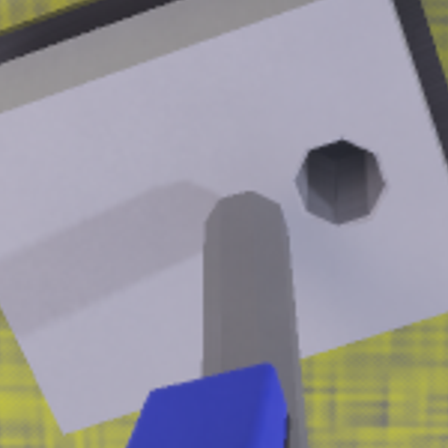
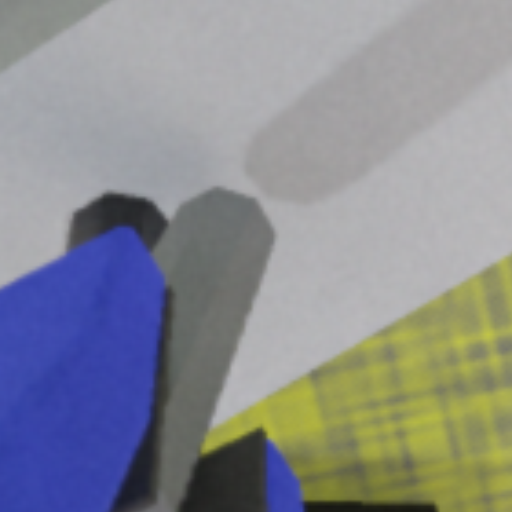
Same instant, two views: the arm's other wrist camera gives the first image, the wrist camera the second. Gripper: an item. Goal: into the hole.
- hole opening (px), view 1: [339, 184]
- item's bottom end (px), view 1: [246, 225]
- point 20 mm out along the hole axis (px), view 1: [341, 238]
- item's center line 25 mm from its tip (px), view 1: [251, 344]
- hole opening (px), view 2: [120, 245]
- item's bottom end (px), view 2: [223, 237]
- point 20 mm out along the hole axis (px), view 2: [105, 343]
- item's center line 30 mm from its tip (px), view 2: [173, 345]
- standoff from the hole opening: 9.1 mm
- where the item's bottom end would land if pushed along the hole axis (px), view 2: [224, 197]
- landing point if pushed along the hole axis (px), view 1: [250, 202]

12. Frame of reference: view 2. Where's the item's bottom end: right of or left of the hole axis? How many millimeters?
right, 10.1 mm

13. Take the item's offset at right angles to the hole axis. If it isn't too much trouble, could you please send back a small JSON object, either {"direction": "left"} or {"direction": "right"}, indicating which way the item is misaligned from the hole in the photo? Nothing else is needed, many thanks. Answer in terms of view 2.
{"direction": "right"}

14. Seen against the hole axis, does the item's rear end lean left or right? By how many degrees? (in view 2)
left, 7.7°

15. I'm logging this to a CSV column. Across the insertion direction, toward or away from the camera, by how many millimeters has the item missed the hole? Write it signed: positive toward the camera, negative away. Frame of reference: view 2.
6.5

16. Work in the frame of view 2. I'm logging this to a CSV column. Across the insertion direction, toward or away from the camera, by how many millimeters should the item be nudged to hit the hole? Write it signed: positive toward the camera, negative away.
-6.5

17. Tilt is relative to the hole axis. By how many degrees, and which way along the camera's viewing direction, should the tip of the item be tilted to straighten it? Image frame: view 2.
8.9° toward the camera

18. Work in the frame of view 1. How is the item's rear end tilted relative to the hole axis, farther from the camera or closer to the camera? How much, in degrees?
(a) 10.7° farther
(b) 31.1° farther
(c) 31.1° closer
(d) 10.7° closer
a

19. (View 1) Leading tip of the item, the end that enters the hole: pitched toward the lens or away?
Toward the lens

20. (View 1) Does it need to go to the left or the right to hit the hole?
right

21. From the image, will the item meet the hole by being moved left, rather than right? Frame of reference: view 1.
No
